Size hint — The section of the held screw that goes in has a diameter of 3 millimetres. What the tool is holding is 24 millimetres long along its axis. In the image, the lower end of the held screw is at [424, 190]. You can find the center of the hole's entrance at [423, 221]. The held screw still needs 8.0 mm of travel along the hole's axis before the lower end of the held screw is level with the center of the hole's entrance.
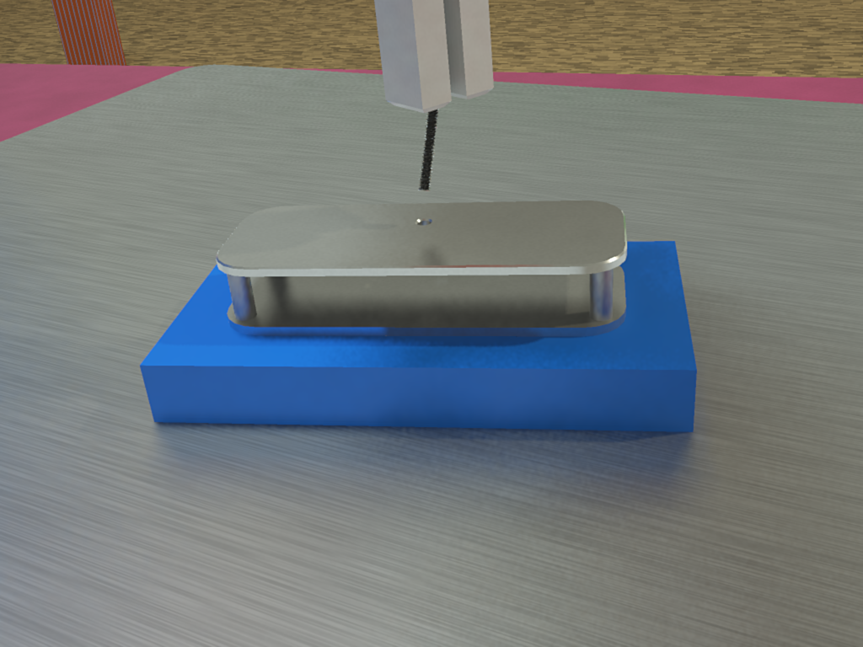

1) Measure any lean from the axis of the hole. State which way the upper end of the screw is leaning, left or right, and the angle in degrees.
Right, 12 degrees
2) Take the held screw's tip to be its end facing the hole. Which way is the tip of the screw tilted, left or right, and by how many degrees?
Left, 12 degrees
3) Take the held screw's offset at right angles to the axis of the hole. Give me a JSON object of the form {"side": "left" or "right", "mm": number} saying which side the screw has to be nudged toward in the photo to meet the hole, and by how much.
{"side": "left", "mm": 0.7}
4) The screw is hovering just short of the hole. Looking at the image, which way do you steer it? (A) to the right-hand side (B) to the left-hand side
B
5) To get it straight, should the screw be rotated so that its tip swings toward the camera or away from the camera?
Away from the camera
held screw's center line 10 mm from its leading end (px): [429, 146]
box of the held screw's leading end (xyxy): [417, 189, 430, 191]
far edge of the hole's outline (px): [423, 219]
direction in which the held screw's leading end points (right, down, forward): [-0.12, 0.97, 0.20]
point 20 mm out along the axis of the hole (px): [416, 139]
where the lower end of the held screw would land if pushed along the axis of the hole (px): [426, 222]
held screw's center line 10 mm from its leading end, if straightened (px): [420, 148]
